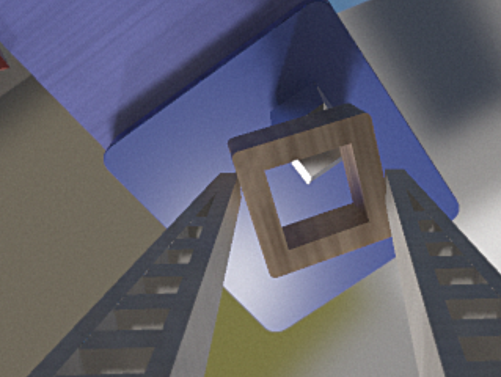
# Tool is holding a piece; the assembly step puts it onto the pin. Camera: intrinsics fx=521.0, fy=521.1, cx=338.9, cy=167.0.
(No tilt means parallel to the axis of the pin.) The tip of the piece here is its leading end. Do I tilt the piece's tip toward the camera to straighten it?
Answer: Yes.
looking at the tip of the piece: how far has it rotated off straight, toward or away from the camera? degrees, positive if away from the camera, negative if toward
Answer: +3.6°
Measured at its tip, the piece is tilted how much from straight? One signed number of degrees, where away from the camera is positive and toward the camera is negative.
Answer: +3.6°
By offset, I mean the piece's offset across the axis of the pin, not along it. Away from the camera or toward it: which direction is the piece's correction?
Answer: Toward the camera.
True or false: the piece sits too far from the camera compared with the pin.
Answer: True
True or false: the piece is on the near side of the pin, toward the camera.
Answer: False
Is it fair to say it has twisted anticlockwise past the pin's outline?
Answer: No
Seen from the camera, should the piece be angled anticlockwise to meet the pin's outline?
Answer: Yes
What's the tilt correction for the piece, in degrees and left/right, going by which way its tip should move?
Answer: 8.7° right
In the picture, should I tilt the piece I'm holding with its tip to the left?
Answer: No
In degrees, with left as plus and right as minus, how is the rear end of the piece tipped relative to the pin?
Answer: -8.7°
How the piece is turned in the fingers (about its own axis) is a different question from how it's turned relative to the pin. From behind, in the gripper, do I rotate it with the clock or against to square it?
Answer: with
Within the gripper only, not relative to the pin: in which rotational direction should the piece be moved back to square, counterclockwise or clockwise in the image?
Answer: Clockwise
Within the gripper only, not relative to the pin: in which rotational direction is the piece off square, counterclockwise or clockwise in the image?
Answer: Counterclockwise
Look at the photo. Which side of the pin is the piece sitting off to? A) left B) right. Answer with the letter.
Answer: A
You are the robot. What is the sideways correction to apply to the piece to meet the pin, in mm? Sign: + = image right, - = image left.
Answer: +4.4 mm
